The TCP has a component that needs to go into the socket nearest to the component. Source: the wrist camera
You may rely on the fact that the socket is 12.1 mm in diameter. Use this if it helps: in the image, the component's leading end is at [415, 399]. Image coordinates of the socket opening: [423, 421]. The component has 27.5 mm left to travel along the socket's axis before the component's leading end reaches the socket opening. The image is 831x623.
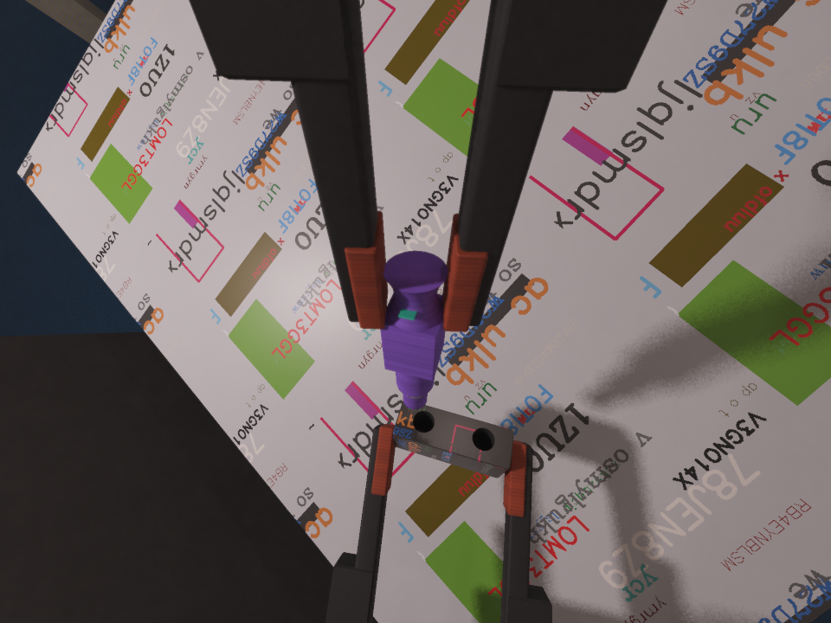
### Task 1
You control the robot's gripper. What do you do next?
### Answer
Swing the component's rear end 6° to the near side, pivoting on its tip. Move the component 5.5 mm right and 1.5 mm to the near side. Then guide it straight in.

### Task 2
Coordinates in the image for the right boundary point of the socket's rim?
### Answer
[434, 422]

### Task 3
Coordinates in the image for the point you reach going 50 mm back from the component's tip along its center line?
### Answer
[415, 334]

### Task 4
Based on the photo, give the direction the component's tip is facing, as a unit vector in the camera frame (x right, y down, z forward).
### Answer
[0.00, 0.68, 0.73]

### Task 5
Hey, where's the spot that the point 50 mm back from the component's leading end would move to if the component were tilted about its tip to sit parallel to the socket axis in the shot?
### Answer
[417, 347]

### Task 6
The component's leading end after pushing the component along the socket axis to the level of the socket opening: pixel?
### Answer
[414, 417]
